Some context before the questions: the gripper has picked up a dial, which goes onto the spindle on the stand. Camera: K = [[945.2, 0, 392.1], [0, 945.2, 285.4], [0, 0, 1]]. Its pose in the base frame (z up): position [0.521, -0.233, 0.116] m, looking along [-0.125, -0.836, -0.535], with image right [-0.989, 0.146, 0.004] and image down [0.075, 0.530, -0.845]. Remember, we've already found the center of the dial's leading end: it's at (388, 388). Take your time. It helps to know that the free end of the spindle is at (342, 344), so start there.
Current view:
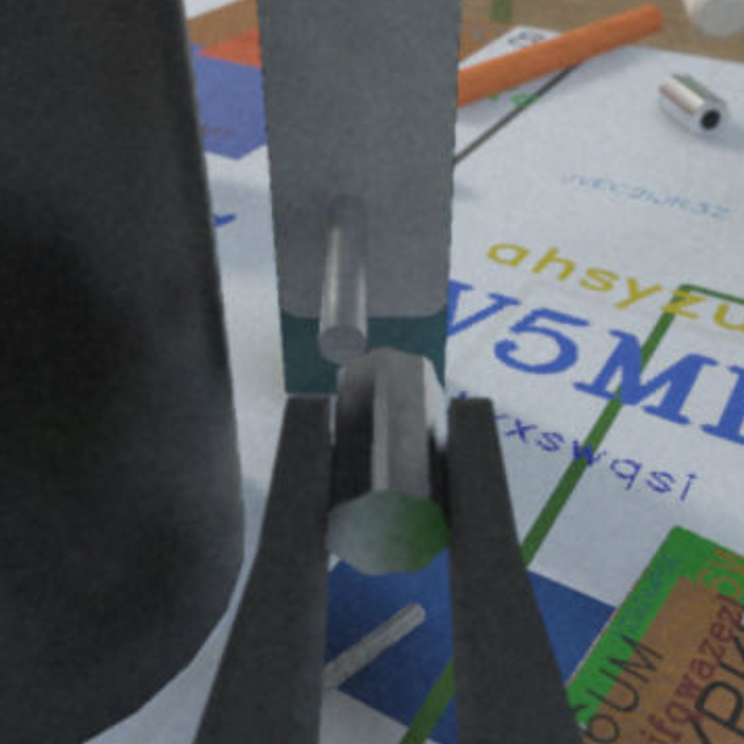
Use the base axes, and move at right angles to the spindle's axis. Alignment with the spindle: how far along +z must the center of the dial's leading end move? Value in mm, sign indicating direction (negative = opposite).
-0.7
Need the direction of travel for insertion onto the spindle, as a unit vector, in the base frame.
[-0.13, -0.99, 0.00]
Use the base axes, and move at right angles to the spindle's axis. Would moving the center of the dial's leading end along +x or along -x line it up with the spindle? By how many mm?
+x, 6.1 mm
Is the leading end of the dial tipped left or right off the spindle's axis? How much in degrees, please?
Right, 1°
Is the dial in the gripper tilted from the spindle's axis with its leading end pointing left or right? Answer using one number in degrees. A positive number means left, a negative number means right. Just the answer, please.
-1
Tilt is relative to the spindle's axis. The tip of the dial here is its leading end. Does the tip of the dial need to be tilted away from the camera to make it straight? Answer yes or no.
yes
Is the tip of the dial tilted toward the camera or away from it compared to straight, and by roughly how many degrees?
Toward the camera, 3°
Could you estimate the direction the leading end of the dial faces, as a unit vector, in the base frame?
[-0.15, -0.99, 0.05]
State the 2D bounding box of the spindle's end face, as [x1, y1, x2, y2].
[318, 324, 366, 363]
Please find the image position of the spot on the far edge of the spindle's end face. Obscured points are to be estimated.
(342, 363)
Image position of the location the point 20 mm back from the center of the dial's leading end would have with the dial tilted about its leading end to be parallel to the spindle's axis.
(390, 500)
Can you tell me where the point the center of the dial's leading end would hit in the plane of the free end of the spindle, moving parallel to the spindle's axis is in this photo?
(387, 339)
